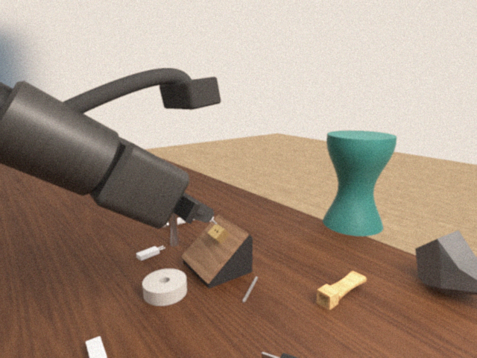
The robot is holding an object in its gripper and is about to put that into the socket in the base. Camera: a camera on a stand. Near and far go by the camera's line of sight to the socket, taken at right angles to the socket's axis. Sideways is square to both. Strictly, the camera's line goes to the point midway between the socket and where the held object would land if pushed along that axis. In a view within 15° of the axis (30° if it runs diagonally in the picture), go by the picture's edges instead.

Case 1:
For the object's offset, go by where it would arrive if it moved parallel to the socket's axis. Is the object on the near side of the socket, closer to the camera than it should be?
Yes
